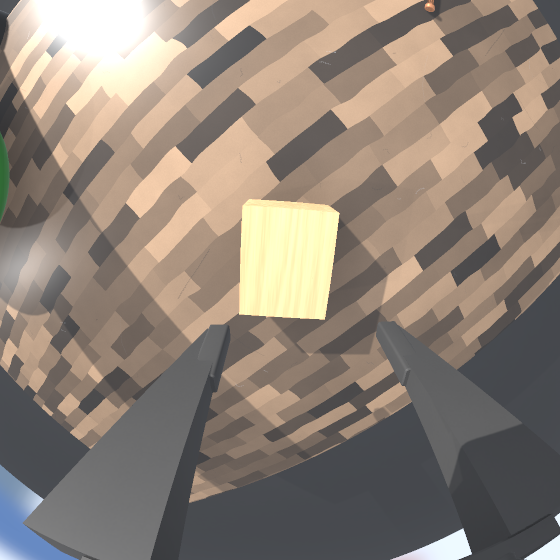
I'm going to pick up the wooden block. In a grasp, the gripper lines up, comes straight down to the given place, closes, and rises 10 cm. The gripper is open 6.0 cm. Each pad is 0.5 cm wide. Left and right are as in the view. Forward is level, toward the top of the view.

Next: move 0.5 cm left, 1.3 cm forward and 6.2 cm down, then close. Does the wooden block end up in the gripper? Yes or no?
Yes
